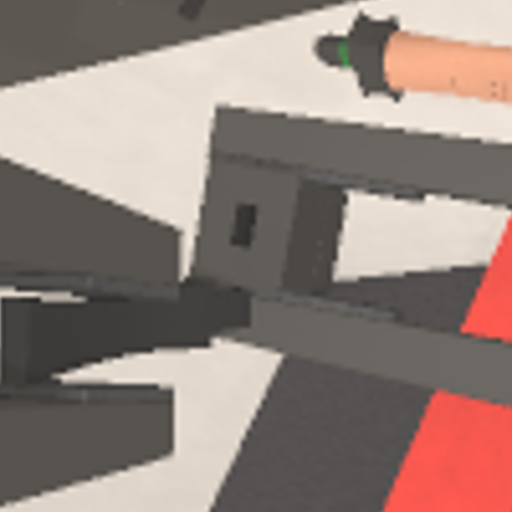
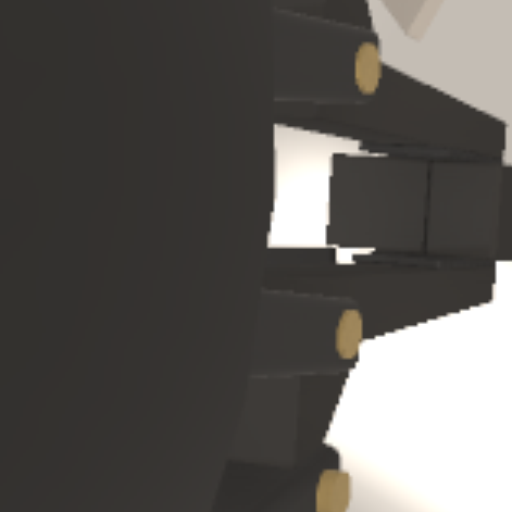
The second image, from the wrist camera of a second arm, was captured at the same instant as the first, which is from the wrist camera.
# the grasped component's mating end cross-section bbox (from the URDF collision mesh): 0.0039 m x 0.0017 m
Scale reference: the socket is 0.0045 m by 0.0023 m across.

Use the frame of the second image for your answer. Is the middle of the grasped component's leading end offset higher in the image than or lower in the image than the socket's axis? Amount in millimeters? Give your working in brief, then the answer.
Tip at (333, 262), socket at (347, 201)
Gap along the axis ≈ 0.6 mm
Pushed straight in, it lands at (337, 262)
Its miss has a component of 62.1 px down in the image
Scale that way ≈ 7.48 px/mm
Offset = 62.1 / 7.48 = 8.3 mm
=> 8.3 mm lower
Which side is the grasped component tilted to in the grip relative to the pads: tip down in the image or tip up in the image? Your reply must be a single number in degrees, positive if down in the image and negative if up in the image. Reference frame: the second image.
-5
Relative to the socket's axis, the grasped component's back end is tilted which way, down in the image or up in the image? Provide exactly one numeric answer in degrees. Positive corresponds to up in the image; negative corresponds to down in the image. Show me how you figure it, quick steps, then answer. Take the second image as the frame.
Tip at (333, 262)
10 mm back along its center line: (270, 260)
If it were straight, that would be at (269, 255)
The difference has a component of 4.6 px down in the image
At about 7.34 px/mm, that's 4.6 / 7.34 = 0.6 mm
Its back end leans asin(0.6 / 10) = 3° that way, so its tip points up in the image
=> -3
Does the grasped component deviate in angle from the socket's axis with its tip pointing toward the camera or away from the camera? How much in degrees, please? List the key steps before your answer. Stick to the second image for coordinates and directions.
Tip at (333, 262)
10 mm back along its center line: (270, 260)
If it were straight, that would be at (269, 255)
The difference has a component of 1.1 px away from the camera
At about 4.15 px/mm, that's 1.1 / 4.15 = 0.3 mm
Its back end leans asin(0.3 / 10) = 2° that way, so its tip points toward the camera
=> 2 degrees toward
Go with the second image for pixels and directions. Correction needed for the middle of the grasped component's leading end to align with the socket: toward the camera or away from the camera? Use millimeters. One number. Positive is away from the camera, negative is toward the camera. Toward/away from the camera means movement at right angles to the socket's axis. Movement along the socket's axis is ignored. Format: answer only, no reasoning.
1.4
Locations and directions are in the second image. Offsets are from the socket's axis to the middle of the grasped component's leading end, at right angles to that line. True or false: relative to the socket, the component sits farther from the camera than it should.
False
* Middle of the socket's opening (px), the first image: (244, 225)
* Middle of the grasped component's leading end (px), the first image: (243, 307)
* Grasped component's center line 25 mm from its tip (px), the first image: (161, 319)
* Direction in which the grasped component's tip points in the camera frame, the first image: [0.26, -0.10, 0.96]
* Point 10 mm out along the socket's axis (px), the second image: (284, 196)
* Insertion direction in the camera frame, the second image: [0.94, 0.09, -0.34]
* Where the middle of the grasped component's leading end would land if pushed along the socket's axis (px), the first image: (245, 307)
